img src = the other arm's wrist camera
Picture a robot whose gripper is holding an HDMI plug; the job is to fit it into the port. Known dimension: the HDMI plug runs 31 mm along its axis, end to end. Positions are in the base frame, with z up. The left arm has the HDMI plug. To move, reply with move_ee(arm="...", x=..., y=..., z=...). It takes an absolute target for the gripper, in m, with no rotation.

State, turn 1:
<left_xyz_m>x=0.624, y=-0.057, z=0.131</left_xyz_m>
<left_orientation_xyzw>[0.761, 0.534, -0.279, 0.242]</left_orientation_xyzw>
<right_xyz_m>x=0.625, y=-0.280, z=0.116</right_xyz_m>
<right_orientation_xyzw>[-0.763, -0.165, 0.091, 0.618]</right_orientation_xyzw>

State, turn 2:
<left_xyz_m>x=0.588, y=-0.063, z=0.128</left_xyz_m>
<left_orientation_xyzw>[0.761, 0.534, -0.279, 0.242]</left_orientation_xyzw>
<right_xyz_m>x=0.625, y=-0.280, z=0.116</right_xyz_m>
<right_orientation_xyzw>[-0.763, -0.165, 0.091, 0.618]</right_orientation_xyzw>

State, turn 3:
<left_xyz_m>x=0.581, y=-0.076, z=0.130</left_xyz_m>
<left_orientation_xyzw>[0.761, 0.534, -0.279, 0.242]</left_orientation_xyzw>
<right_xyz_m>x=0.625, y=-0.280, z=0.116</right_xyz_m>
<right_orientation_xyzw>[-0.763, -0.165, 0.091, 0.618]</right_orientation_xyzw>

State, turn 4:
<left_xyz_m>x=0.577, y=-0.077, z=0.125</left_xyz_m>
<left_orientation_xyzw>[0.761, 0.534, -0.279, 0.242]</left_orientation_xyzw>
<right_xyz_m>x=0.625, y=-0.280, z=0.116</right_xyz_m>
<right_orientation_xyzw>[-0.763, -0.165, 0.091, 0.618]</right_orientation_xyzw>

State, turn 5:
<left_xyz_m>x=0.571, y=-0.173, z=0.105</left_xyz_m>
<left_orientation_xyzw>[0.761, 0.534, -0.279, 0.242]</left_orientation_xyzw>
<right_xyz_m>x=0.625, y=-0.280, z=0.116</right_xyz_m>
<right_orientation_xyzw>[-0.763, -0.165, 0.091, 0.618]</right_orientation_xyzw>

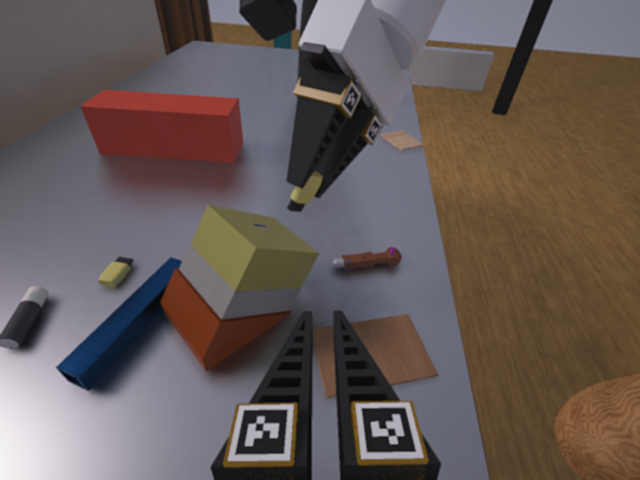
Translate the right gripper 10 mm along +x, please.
move_ee(arm="right", x=0.635, y=-0.280, z=0.116)
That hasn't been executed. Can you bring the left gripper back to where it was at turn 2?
move_ee(arm="left", x=0.588, y=-0.063, z=0.128)
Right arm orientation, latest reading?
[-0.763, -0.165, 0.091, 0.618]
